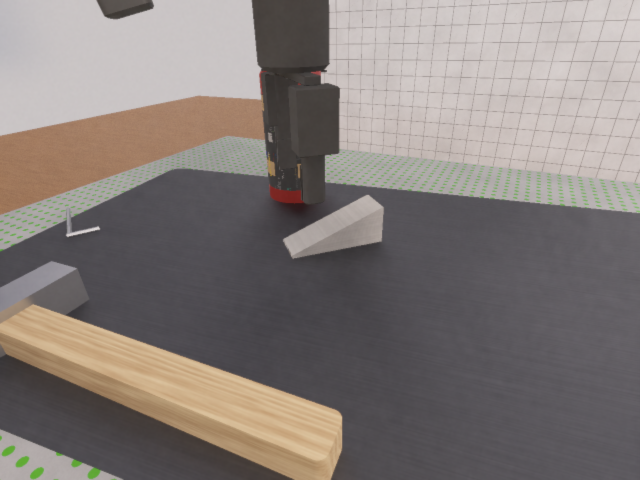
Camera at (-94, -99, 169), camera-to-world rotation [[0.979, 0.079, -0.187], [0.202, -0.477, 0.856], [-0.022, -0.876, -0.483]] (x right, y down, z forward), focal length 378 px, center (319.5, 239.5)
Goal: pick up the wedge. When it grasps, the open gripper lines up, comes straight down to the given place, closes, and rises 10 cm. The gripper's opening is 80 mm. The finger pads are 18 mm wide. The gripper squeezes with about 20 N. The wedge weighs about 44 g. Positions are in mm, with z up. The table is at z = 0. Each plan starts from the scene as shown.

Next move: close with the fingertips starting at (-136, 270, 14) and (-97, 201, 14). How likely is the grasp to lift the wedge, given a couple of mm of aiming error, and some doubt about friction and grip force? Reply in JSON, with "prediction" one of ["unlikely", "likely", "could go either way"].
{"prediction": "could go either way"}

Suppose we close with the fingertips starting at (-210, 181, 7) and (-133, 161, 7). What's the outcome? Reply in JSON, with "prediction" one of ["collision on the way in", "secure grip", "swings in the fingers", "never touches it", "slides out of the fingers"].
{"prediction": "slides out of the fingers"}

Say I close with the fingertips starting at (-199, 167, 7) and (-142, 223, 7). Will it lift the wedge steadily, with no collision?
No.

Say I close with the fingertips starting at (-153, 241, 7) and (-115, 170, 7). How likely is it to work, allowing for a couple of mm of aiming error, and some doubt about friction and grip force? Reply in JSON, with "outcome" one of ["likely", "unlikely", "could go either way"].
{"outcome": "likely"}

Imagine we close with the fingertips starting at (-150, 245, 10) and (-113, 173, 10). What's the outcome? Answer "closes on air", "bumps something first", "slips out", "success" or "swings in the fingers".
success

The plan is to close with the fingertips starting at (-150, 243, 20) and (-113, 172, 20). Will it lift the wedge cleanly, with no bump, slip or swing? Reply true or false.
true

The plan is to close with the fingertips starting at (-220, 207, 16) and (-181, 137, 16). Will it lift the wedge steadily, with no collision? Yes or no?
No
